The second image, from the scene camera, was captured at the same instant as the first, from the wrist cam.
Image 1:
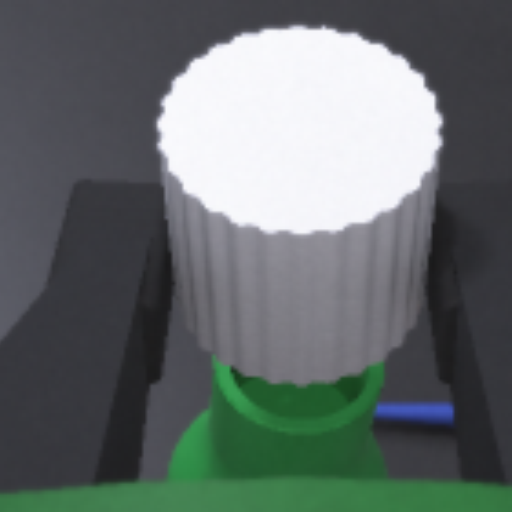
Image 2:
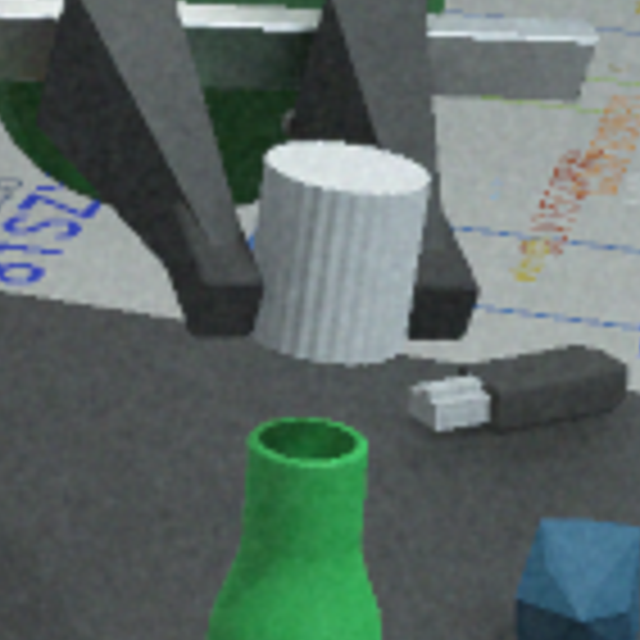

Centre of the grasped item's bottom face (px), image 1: (299, 284)
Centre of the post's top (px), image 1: (300, 362)
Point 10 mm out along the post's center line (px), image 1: (308, 316)
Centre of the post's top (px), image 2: (308, 440)
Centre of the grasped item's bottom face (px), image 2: (323, 334)
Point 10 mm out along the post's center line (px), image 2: (312, 379)
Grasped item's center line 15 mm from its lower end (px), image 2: (337, 240)
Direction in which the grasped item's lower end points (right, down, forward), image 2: [-0.12, 0.93, 0.36]
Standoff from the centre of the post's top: 17.0 mm
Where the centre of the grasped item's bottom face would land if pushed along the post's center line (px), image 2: (316, 438)
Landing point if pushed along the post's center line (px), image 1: (286, 366)

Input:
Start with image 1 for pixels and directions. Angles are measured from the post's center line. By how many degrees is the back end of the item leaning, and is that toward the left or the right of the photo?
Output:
5°, toward the left.

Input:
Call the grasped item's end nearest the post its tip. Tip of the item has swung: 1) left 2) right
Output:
2

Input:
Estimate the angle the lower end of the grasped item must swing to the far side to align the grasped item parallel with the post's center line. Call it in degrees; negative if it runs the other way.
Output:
-1

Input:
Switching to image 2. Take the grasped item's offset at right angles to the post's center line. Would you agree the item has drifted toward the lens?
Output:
No

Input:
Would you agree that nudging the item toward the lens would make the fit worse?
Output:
No
